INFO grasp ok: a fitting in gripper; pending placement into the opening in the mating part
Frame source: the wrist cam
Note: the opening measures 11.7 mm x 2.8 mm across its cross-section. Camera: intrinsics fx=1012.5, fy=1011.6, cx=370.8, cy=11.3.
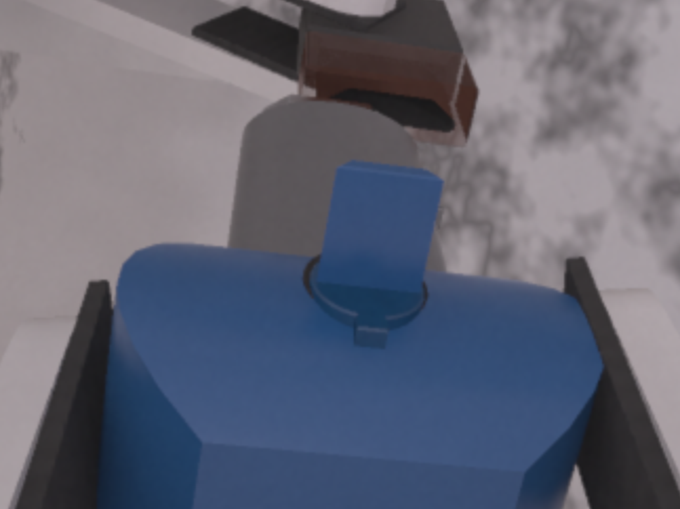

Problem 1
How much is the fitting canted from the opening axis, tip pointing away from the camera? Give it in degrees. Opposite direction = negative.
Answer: 1
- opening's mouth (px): (388, 108)
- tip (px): (328, 107)
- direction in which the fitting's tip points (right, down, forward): [-0.06, -0.32, 0.95]
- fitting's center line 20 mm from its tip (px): (336, 240)
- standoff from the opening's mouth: 1.9 mm
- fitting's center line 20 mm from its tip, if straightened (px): (336, 247)
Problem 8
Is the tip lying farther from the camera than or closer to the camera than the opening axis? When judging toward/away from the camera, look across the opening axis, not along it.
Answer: closer
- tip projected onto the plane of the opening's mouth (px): (328, 97)
